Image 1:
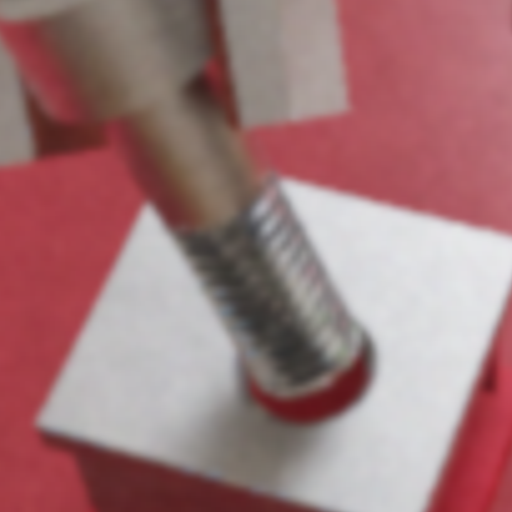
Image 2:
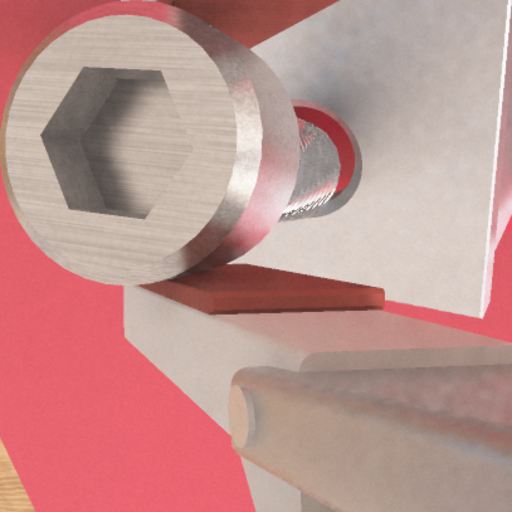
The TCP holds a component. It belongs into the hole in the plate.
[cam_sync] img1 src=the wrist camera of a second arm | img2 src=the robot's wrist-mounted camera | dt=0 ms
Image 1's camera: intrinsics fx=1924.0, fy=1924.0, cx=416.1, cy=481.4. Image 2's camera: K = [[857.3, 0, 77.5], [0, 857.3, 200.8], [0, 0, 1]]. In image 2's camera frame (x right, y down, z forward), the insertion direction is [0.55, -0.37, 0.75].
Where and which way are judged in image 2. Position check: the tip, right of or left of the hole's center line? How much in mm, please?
0.4 mm left
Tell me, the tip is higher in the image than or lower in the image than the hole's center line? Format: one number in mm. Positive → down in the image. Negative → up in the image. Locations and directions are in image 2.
0.8
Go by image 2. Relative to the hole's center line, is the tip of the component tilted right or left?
Left
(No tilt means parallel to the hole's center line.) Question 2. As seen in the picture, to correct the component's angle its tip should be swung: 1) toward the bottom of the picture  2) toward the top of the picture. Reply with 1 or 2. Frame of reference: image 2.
2
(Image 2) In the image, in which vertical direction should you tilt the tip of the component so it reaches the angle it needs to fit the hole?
Up
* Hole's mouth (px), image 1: [306, 364]
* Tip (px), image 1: [307, 355]
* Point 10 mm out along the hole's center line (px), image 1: [301, 331]
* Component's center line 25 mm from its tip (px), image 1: [244, 245]
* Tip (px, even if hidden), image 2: [289, 169]
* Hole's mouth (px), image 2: [298, 160]
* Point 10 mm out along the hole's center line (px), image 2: [279, 177]
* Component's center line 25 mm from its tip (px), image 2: [255, 164]
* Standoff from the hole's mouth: 3.8 mm
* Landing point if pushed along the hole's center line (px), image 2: [296, 163]
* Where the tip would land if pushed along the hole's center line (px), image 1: [309, 367]
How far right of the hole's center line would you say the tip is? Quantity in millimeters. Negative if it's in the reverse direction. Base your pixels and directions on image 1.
0.4
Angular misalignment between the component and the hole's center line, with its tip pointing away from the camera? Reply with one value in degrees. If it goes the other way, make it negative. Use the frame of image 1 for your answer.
-17
